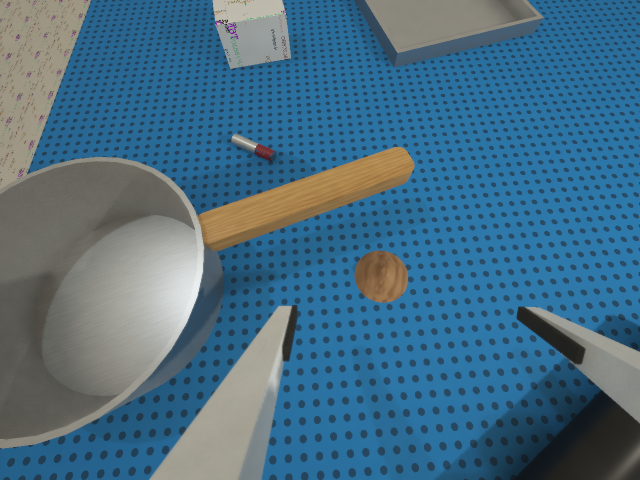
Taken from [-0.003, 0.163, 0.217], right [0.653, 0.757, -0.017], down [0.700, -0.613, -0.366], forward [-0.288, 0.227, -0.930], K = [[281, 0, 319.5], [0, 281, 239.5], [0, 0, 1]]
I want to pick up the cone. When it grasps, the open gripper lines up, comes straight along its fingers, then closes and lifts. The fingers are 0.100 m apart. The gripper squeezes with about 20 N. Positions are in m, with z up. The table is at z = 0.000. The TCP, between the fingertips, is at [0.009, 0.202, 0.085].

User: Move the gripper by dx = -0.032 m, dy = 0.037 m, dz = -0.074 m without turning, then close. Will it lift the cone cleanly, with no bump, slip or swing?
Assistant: No.
